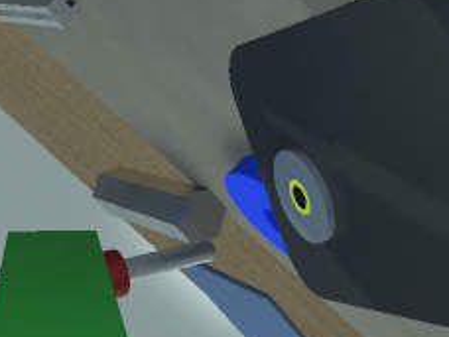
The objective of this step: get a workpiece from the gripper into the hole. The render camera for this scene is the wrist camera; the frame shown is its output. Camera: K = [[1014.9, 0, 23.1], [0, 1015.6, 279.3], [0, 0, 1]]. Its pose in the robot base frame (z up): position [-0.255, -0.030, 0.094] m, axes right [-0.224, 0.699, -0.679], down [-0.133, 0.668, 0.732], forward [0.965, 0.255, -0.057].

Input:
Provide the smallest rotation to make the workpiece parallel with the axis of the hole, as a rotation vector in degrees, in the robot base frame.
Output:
[-10, 8, 4]
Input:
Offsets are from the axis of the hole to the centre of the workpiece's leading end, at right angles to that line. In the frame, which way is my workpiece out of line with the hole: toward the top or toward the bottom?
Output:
bottom
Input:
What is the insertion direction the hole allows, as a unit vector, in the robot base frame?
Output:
[-0.03, 0.42, -0.91]
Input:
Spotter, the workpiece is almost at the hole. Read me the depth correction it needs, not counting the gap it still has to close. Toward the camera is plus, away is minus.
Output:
-3 mm
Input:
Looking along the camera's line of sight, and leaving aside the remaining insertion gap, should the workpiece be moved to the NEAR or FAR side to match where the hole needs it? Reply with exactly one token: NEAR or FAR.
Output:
FAR
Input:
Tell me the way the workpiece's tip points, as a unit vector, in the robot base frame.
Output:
[0.12, 0.57, -0.81]
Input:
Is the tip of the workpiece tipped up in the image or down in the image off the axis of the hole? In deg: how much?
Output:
down, 7°
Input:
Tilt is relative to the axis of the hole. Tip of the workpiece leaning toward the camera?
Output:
No
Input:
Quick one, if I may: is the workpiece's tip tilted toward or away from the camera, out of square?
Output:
Away
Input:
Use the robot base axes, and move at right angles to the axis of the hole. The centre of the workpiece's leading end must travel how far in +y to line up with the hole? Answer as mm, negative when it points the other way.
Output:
-1
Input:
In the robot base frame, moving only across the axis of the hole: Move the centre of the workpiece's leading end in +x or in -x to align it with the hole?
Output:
+x
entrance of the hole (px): [299, 197]
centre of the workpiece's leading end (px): [211, 248]
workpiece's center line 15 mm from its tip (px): [134, 268]
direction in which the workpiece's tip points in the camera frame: [0.92, -0.23, 0.31]
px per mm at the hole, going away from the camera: 2.3
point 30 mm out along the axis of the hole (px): [148, 260]
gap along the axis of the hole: 20 mm
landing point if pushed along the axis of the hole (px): [312, 206]
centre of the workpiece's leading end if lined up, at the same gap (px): [200, 238]
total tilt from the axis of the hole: 13°
